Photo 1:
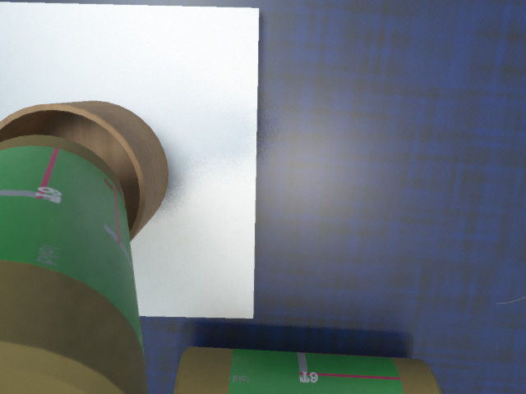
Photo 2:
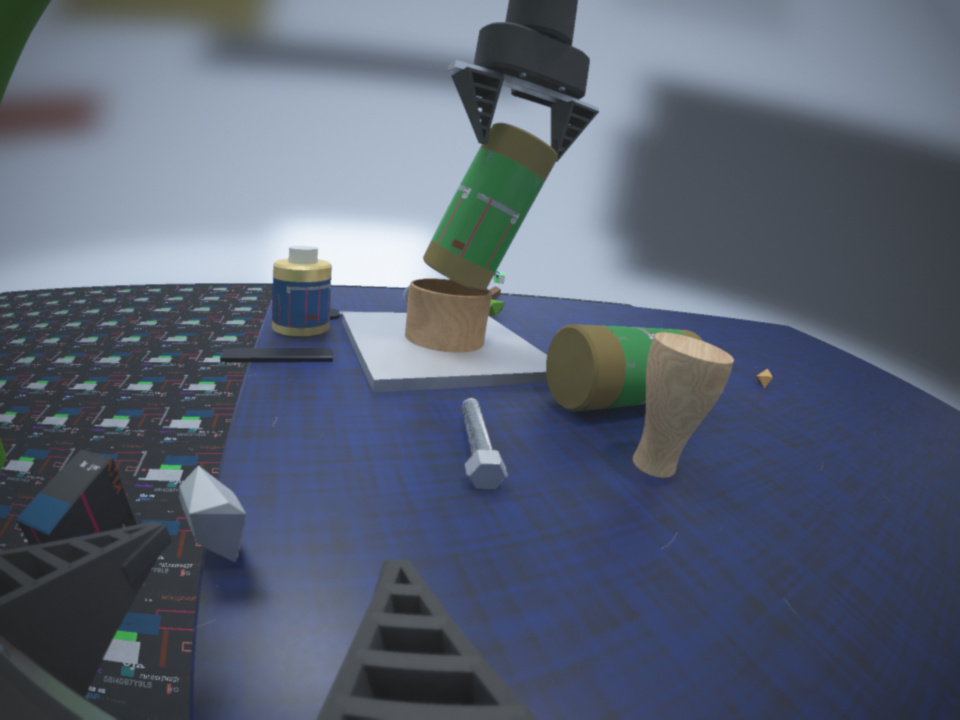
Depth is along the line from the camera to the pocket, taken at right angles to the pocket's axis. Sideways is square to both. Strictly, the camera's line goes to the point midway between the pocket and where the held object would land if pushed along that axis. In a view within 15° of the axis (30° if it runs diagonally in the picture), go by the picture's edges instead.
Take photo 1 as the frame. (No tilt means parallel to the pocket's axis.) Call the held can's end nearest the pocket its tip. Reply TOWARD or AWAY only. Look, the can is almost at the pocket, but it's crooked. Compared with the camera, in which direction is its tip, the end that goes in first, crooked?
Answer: AWAY

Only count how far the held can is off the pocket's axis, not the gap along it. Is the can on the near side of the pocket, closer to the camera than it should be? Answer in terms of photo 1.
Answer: No

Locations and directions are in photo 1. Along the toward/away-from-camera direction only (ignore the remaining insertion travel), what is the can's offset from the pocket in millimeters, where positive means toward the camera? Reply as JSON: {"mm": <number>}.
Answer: {"mm": -3.1}

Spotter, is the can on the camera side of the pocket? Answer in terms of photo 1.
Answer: No

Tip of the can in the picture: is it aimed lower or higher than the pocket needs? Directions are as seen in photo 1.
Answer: higher

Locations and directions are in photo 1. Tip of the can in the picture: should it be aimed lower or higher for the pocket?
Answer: lower

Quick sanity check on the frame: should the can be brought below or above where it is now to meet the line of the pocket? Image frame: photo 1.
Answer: Above

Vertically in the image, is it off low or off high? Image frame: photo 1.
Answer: Low

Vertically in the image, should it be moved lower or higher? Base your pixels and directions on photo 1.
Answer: Higher
